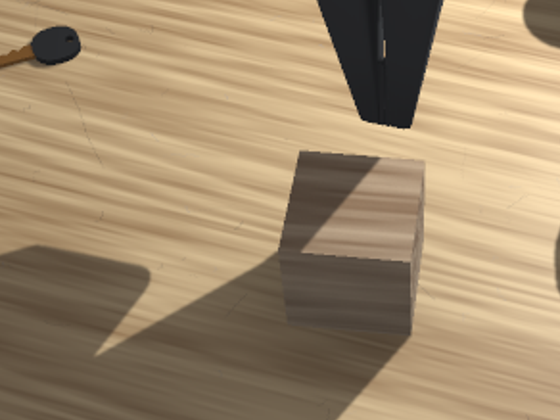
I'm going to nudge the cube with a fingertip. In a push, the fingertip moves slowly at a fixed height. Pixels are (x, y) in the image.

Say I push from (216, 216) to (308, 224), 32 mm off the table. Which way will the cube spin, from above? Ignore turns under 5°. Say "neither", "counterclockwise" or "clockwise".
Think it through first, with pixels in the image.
In the image, it goes mostly right.
The center of mass is at (355, 243). Projected to the push's height, it's at (354, 227).
The push's line passes through the center of mass.
Pushing right, through the center of mass, slides it with almost no turn.
Answer: neither
